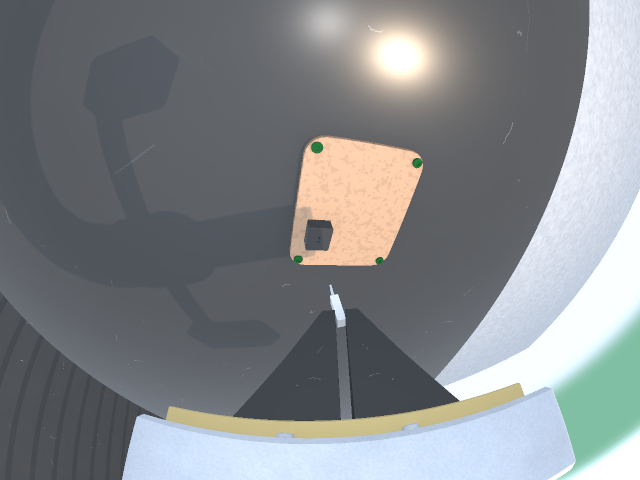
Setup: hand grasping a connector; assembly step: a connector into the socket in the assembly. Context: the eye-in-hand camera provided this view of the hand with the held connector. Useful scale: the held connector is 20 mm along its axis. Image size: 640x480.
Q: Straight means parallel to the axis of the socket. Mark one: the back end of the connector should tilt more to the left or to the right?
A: left

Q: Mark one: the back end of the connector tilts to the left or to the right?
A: right

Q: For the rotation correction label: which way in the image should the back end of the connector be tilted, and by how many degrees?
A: Left, 3°
